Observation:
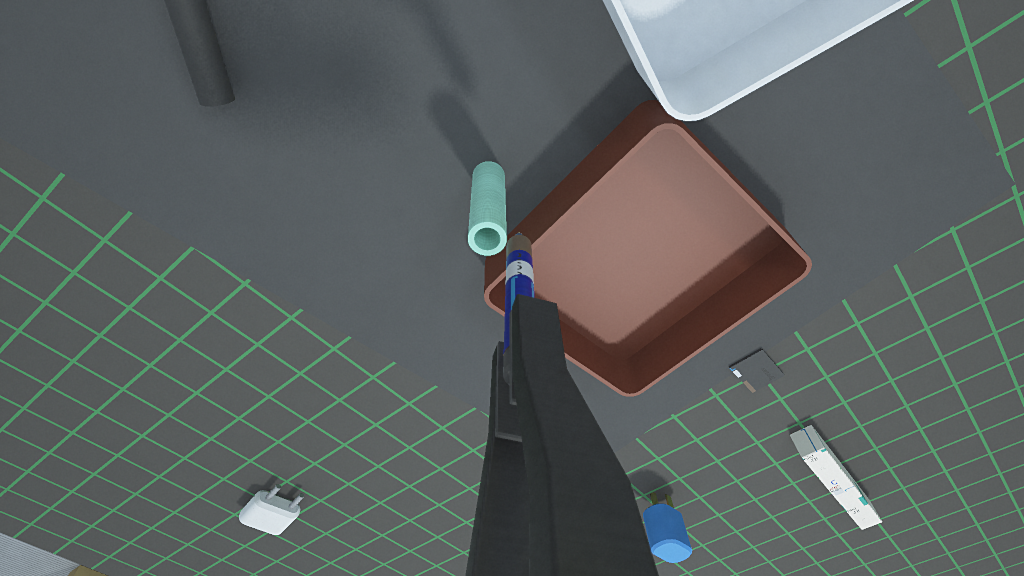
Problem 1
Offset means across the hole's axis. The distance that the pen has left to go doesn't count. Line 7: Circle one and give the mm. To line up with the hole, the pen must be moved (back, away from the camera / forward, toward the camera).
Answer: Back, away from the camera, 3.6 mm
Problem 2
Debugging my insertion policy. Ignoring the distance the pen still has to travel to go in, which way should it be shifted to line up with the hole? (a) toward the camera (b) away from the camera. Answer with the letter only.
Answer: b
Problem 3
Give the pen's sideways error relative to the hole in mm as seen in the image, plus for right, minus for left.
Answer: +13.5 mm
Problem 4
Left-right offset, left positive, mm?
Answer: -13.5 mm
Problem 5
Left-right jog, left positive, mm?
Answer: 13.5 mm
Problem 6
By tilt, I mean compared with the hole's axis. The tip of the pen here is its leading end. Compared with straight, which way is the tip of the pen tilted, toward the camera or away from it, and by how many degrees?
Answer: Away from the camera, 6°
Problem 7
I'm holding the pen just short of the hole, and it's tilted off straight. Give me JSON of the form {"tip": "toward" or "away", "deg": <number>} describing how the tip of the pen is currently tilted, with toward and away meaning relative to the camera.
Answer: {"tip": "away", "deg": 6}
